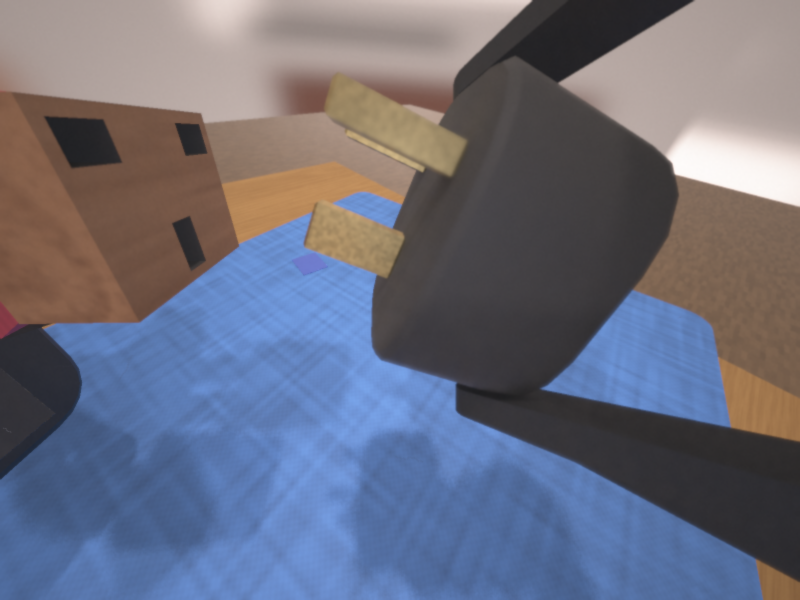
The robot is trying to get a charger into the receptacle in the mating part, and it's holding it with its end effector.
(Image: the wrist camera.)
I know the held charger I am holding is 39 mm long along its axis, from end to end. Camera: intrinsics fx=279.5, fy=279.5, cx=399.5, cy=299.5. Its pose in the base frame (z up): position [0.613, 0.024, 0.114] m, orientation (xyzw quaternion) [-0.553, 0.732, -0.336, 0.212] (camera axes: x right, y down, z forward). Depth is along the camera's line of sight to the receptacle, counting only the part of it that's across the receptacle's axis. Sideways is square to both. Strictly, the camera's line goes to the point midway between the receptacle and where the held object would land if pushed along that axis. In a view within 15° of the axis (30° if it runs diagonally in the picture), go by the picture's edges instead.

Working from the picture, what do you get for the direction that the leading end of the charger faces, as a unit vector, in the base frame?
[0.33, 0.88, 0.34]
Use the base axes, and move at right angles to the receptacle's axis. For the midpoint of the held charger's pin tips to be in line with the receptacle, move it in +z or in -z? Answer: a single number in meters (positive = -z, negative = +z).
0.0054
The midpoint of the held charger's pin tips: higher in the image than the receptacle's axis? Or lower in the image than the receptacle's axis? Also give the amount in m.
higher, 0.0041 m
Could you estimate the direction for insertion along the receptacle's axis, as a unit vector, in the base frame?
[0.26, 0.96, -0.04]
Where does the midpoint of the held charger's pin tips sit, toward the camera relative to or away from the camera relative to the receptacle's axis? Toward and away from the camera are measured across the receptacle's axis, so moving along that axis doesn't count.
toward
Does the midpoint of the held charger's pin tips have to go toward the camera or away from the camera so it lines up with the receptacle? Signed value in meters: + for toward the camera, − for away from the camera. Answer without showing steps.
-0.0044
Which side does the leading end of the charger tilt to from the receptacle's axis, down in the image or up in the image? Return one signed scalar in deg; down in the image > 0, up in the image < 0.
-22
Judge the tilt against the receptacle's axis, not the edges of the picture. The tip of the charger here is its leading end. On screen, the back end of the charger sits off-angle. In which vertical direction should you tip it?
Up
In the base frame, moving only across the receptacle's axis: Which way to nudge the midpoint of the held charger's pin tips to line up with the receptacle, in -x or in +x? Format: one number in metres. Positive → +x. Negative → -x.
0.0024
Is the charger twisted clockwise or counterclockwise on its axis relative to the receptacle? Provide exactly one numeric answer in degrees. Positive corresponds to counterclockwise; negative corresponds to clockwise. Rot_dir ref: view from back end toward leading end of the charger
-5
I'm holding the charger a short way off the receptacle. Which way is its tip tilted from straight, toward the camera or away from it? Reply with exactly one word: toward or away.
toward
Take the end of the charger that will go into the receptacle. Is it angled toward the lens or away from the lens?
Toward the lens
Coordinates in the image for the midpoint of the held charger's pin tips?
[323, 178]
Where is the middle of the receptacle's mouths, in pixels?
[174, 202]
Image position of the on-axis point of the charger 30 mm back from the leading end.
[481, 247]
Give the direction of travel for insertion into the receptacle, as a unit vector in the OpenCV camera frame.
[-1.00, 0.01, -0.05]
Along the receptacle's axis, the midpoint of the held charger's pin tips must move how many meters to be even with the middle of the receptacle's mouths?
0.0272 m
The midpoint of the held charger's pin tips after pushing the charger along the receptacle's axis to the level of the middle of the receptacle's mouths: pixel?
[147, 176]
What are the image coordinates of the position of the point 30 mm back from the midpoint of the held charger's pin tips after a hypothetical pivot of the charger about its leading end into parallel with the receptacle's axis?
[506, 180]
